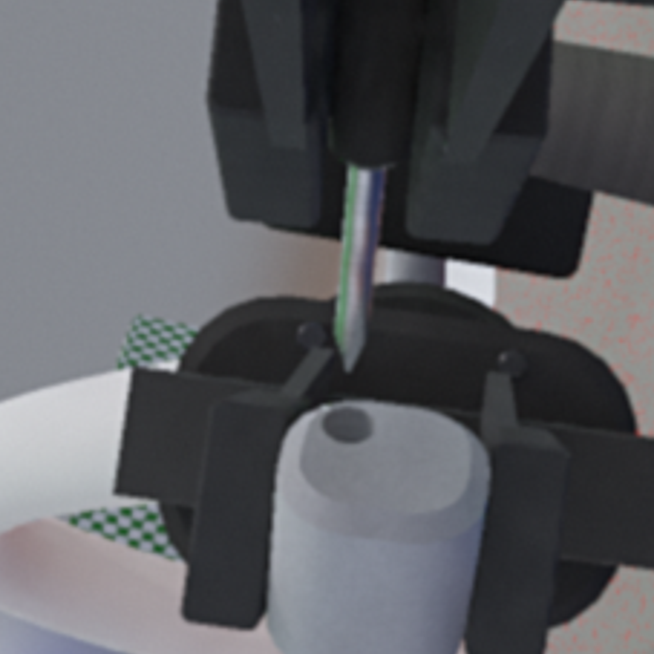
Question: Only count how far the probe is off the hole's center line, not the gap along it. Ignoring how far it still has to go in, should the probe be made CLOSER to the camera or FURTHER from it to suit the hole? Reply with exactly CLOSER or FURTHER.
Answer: CLOSER

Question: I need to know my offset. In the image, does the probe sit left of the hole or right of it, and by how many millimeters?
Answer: Left of it, 1 mm

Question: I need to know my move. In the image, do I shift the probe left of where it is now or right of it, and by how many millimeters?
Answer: Right of it, 1 mm
